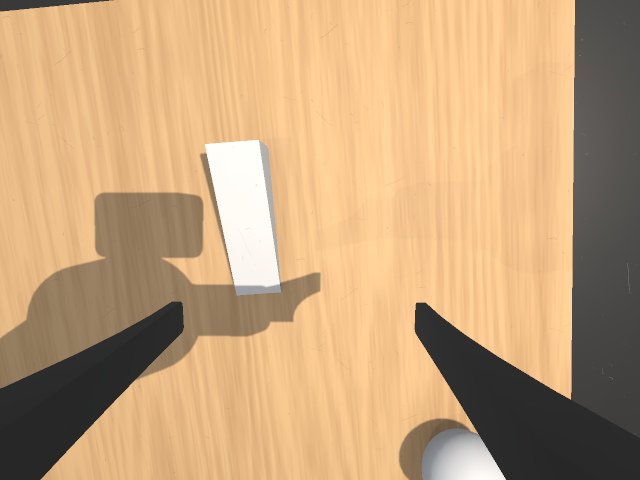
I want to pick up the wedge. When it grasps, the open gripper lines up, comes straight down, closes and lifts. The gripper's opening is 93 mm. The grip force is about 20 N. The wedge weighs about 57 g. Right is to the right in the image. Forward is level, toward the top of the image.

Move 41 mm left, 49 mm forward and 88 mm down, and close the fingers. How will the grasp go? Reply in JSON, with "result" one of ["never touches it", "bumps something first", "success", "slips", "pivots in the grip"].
{"result": "success"}

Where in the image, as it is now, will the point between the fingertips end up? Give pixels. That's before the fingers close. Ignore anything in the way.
(242, 192)
